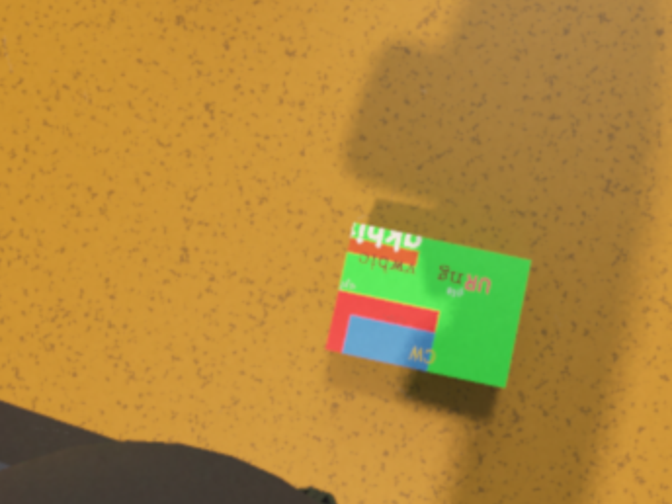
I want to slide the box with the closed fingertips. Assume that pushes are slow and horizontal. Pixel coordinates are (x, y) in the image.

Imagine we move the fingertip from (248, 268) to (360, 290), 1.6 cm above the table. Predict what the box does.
It slides along with almost no turn.
